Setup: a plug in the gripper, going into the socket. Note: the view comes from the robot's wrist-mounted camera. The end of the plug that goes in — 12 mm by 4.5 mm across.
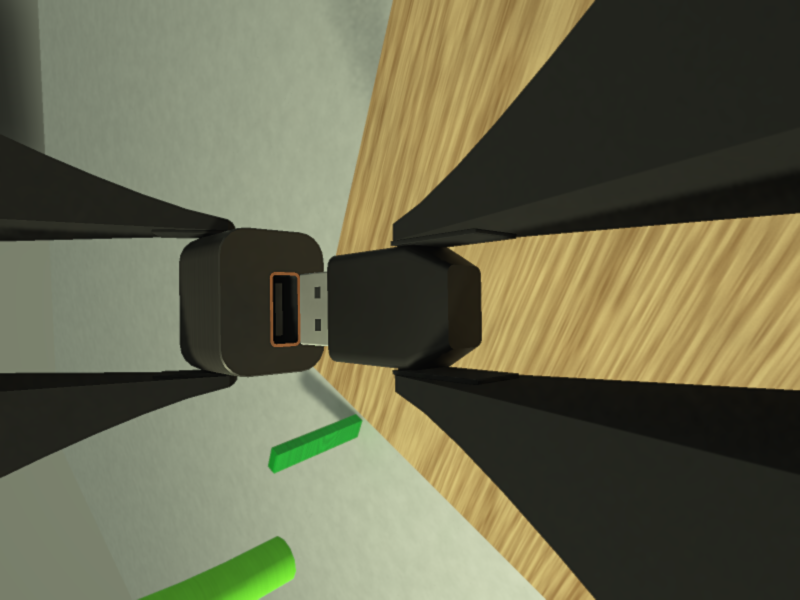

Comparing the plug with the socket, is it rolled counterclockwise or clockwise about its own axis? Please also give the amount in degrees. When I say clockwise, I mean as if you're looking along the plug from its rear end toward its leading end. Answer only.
0°
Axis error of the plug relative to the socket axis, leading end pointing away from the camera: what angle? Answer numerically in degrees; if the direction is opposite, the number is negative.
0
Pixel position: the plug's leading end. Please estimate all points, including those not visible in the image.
(310, 308)
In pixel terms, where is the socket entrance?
(285, 309)
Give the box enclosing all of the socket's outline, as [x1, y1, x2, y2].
[272, 274, 298, 344]
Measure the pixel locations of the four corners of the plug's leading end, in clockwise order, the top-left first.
(298, 274), (321, 274), (322, 342), (299, 344)
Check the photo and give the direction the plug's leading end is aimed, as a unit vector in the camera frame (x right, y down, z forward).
[-0.66, 0.02, 0.75]
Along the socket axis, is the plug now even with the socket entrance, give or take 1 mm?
No
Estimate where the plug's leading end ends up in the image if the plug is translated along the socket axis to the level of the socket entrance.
(285, 309)
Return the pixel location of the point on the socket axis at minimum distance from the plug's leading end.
(310, 308)
